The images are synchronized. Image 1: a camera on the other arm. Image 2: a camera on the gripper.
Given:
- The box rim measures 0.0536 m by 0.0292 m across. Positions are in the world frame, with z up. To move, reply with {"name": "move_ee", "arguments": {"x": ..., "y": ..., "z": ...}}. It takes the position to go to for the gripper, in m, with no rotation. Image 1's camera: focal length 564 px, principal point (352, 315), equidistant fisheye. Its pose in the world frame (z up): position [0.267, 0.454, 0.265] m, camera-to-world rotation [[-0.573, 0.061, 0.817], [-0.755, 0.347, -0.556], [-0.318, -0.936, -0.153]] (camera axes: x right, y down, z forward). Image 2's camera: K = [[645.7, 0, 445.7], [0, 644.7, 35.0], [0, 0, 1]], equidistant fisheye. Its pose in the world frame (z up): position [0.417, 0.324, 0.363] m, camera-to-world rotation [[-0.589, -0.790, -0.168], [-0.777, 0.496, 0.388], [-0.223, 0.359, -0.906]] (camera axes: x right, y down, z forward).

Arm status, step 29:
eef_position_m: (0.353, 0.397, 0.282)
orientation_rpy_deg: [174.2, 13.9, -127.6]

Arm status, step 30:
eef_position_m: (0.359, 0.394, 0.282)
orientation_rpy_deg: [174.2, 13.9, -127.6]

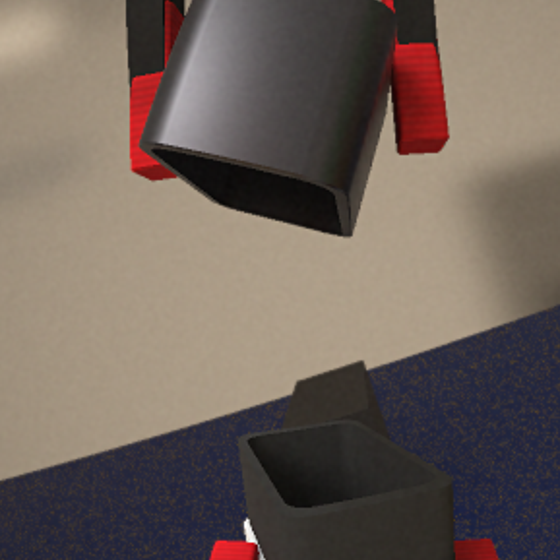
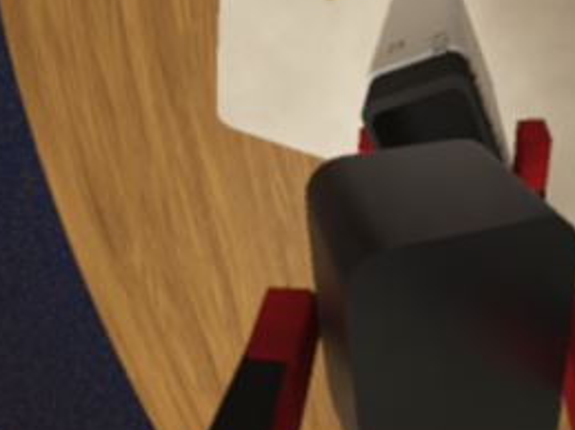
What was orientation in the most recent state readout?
[174.2, 13.9, -127.6]
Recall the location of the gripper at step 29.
(0.353, 0.397, 0.282)
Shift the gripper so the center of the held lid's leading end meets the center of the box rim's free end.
{"name": "move_ee", "arguments": {"x": 0.355, "y": 0.402, "z": 0.231}}
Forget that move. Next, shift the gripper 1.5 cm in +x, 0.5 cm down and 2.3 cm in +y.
{"name": "move_ee", "arguments": {"x": 0.374, "y": 0.417, "z": 0.277}}
